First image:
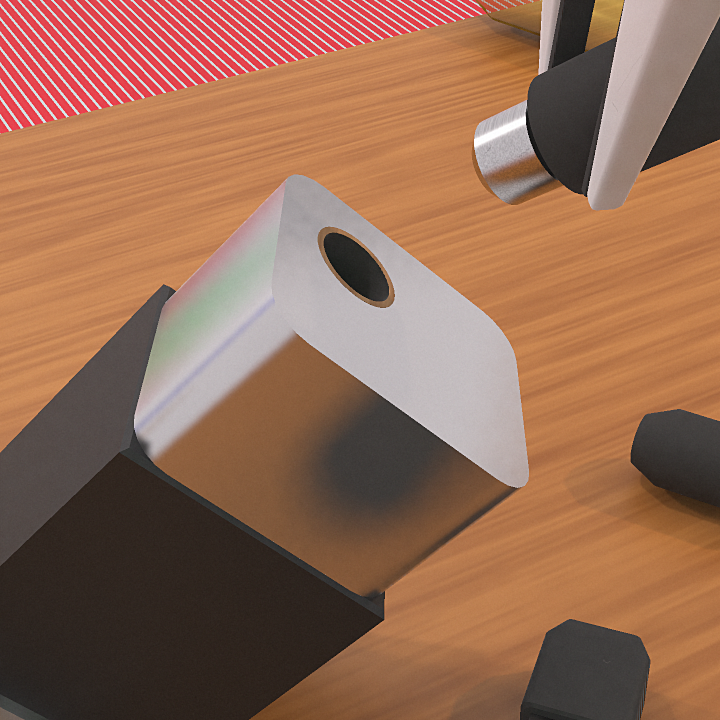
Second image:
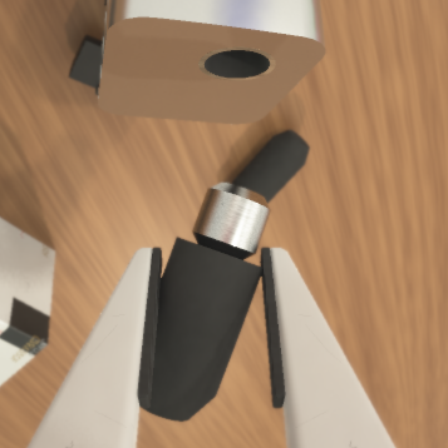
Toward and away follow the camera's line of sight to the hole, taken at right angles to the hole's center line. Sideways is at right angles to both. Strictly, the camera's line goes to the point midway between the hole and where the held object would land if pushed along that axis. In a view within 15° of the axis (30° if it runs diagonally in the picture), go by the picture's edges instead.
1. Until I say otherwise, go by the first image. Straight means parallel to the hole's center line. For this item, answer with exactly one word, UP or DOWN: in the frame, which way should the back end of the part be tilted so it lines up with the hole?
UP
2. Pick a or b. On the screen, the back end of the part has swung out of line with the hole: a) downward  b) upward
a
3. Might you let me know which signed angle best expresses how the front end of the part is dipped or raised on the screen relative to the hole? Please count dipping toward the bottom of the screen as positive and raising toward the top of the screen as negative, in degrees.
-16°
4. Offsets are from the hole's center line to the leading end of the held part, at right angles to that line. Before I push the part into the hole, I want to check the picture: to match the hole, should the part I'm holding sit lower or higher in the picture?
higher
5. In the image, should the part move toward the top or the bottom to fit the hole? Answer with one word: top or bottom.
top
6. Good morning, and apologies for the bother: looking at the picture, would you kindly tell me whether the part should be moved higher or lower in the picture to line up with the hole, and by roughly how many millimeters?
Higher, by 3.0 mm
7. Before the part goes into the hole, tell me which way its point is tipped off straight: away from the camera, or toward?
Away
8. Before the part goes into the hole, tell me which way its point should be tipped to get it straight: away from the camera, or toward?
Toward
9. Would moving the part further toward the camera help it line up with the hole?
Yes
